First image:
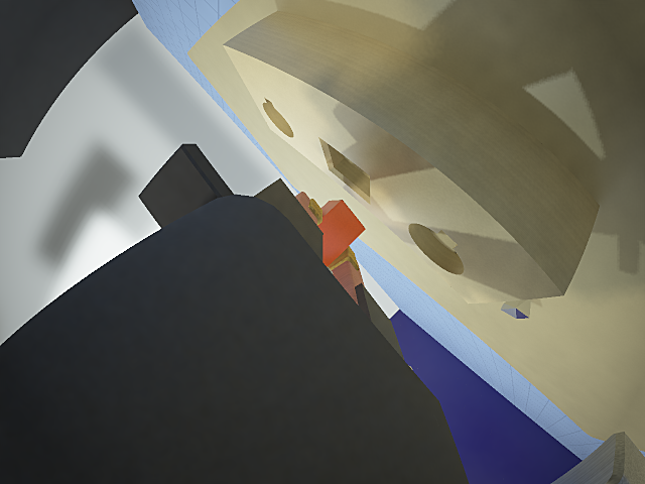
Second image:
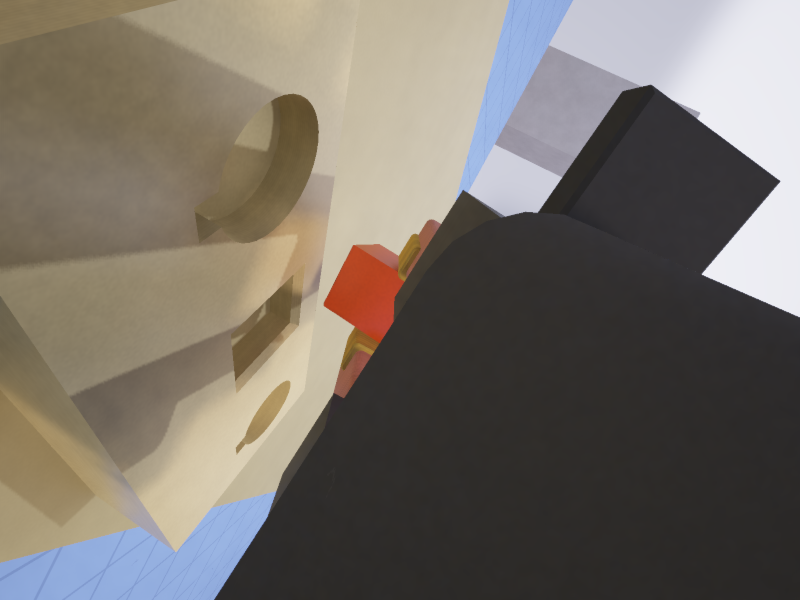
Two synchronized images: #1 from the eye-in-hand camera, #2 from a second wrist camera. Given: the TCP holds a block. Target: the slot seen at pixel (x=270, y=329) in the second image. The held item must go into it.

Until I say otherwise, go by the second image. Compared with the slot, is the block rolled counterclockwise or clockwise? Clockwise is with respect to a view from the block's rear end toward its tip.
Clockwise

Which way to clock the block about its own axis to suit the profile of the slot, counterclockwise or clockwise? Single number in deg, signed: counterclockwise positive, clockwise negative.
34

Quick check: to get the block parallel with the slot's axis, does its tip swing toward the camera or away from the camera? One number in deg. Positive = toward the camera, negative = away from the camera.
3

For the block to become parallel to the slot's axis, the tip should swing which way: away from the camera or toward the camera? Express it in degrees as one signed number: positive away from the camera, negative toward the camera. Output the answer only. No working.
-3

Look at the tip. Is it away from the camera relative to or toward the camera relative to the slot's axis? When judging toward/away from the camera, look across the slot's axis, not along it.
Away

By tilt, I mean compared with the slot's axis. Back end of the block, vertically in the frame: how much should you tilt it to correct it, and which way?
3°, up

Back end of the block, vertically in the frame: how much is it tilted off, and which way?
3°, down
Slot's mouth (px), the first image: (346, 172)
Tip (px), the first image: (347, 213)
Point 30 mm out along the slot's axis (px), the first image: (295, 220)
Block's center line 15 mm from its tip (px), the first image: (326, 233)
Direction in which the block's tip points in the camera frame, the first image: [0.72, -0.68, 0.15]
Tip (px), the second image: (351, 272)
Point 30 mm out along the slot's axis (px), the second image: (367, 387)
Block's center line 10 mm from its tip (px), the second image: (379, 290)
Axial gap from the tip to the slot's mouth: 8.0 mm
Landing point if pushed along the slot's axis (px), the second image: (328, 259)
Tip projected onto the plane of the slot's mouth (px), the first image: (357, 203)

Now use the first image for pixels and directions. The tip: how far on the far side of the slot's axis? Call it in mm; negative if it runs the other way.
22.9

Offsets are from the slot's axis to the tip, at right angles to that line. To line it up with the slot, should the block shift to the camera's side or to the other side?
the camera's side
